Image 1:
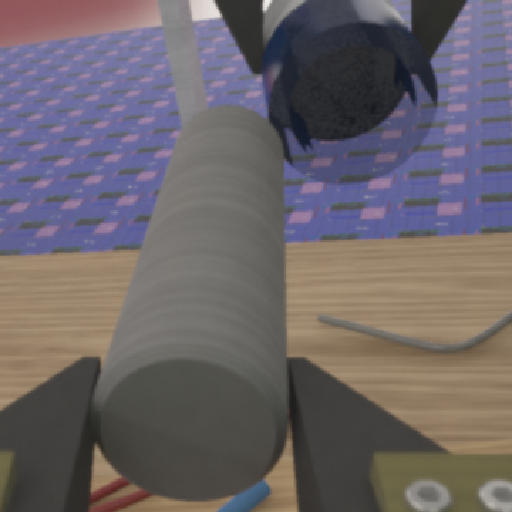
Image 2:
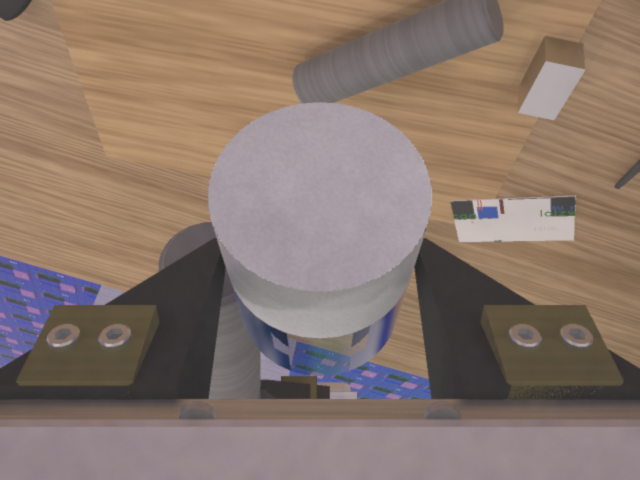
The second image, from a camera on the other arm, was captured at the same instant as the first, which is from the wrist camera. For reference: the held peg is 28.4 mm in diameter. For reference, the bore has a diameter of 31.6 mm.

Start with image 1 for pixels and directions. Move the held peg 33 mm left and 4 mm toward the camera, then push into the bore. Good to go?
Not yet. That move goes the wrong way. Tilt the held peg's back end 3° right and 6° away from the camera, pivoting on its leading end. Move the held peg 33 mm right and 4 mm toward the camera. Then guide it straight in.
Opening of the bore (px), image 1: (352, 108)
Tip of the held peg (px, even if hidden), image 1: (228, 157)
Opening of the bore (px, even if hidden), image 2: (319, 297)
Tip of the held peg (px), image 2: (209, 260)
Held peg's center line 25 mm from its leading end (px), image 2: (215, 301)
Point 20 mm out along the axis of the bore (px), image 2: (319, 324)
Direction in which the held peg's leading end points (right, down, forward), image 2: [0.08, -0.55, -0.83]
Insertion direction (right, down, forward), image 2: [0.00, -0.47, -0.88]
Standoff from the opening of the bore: 2 mm
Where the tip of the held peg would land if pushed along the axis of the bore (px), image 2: (208, 256)
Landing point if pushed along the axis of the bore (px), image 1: (228, 154)
